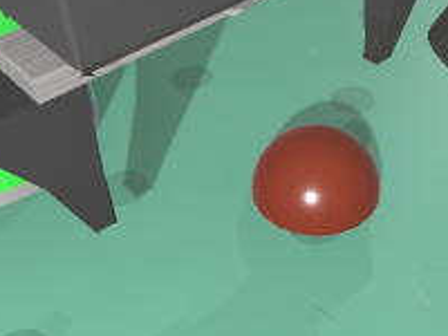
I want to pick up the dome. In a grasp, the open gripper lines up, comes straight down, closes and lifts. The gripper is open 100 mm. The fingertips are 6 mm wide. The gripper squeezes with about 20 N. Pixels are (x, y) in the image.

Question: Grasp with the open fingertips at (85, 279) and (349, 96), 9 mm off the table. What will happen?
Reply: A finger catches its edge, and pushes it aside.
